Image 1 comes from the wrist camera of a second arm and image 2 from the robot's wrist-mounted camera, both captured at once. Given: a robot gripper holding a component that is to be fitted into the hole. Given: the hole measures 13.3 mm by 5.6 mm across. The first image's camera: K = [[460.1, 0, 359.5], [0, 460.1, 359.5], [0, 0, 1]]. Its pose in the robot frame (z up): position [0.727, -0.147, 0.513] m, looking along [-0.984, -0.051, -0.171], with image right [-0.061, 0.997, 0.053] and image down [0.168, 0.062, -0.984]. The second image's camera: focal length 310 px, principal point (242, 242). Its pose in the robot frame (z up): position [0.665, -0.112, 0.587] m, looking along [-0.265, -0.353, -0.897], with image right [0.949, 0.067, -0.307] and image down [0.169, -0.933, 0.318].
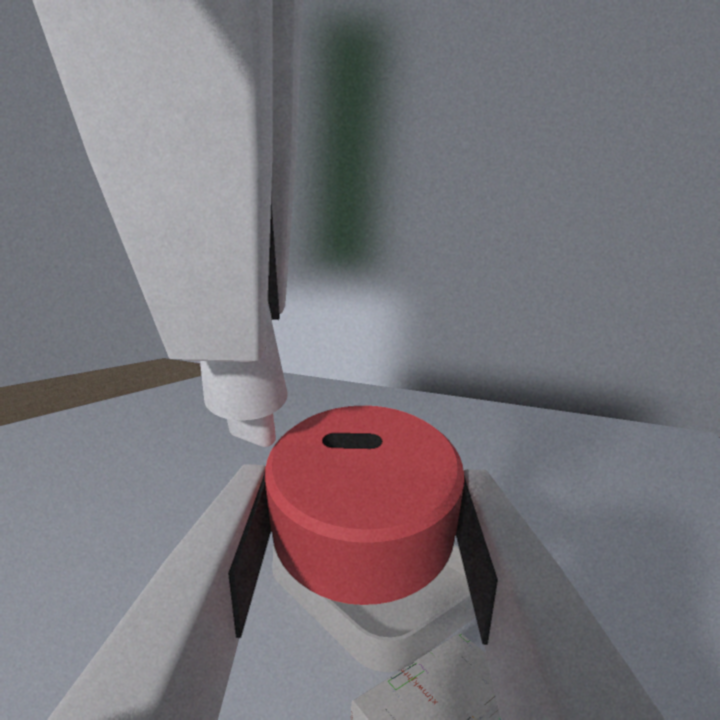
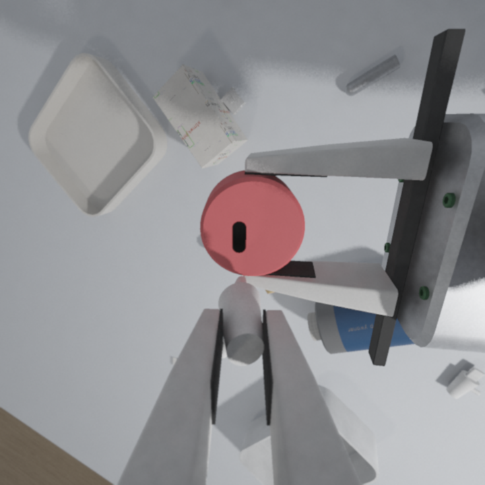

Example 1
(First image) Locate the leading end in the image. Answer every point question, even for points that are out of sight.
(252, 435)
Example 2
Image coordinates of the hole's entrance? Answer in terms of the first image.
(352, 440)
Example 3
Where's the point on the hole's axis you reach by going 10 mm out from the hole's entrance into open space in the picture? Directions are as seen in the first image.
(352, 402)
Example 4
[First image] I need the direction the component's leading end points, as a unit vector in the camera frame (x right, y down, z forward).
[0.00, 0.85, 0.53]
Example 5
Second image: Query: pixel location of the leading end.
(237, 287)
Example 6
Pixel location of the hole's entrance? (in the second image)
(239, 237)
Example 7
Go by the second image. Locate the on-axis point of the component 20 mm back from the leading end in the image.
(240, 316)
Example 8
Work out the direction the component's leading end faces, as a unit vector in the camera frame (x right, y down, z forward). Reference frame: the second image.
[-0.08, -0.38, 0.92]
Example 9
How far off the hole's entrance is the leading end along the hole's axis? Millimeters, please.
0.4 mm
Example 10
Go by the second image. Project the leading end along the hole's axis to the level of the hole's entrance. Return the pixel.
(237, 286)
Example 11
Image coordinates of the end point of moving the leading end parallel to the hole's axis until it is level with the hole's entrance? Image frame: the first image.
(252, 437)
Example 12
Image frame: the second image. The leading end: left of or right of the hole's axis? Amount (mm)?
0.6 mm left
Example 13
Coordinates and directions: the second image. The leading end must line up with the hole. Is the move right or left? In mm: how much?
0.6 mm right
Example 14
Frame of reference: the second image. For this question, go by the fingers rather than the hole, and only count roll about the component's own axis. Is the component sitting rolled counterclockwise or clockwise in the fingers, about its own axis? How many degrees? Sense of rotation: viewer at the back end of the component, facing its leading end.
25.4 degrees clockwise
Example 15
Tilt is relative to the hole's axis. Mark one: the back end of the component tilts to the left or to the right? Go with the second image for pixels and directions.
right
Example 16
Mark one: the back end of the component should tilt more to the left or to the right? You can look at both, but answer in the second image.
left
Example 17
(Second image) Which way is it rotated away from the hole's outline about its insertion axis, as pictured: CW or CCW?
CW
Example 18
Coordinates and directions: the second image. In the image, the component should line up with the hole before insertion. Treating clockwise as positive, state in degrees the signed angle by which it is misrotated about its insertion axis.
+25.4°
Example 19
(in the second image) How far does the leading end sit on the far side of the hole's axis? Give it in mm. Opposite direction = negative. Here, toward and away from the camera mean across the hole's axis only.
21.9
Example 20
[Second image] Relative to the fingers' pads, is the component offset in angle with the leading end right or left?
left
